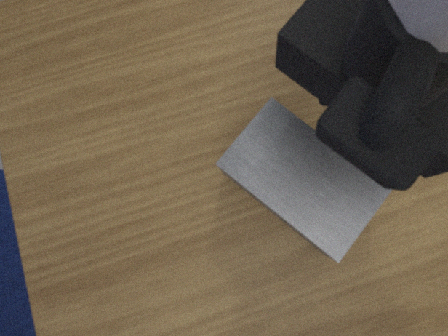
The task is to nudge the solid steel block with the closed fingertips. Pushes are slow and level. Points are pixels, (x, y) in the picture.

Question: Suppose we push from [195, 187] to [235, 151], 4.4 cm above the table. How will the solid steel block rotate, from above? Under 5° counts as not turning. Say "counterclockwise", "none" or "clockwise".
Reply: clockwise
